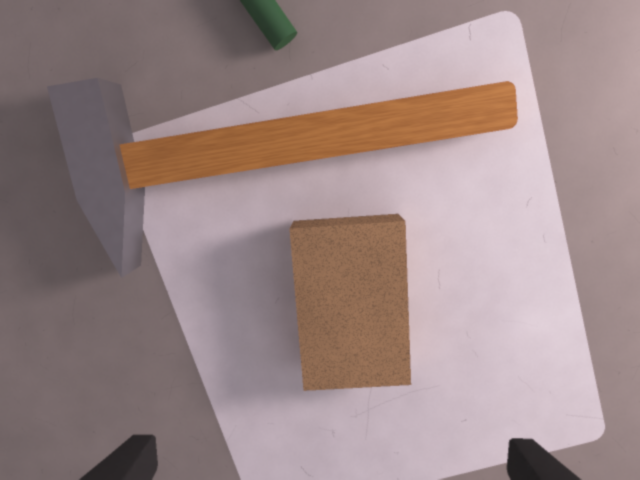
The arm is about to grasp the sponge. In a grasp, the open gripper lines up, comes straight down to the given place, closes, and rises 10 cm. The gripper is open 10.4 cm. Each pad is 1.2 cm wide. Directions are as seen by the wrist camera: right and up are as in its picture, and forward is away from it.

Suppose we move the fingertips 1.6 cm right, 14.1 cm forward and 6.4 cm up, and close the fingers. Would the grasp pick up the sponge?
Yes

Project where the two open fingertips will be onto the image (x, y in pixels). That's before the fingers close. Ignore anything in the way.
(266, 238) and (439, 238)

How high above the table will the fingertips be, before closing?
1.4 cm
